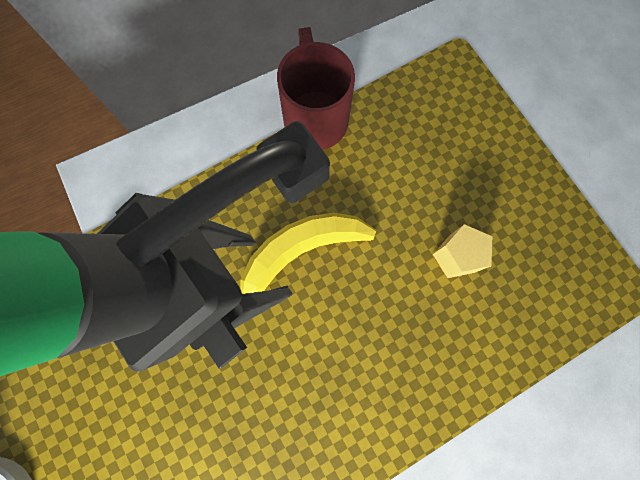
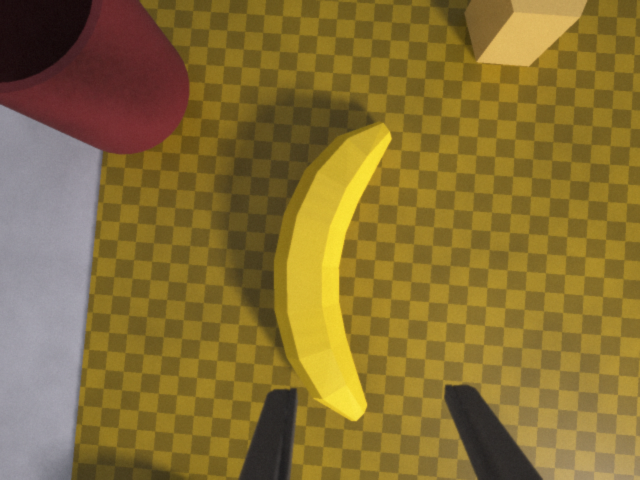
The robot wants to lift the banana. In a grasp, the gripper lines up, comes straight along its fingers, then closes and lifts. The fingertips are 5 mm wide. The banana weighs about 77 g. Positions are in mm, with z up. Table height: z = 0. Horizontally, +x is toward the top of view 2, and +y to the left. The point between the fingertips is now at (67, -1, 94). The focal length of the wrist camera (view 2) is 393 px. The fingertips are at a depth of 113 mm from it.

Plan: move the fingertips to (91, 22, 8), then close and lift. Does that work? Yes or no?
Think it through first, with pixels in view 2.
Open fingertips: (266, 285) and (349, 283)
Their height above the table: 8 mm
Way in: clear.
The fingers overlap it by 22 mm from their tips.
Width at the pads: 31 mm
Once gripped, the pads press on it head-on.
Weight: about 77 g
Center of mass: (322, 265)
The pads can hold that.
Answer: Yes

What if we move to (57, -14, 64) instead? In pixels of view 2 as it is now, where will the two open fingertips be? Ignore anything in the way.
(340, 392) and (458, 389)

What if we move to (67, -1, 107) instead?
(295, 413) and (461, 409)
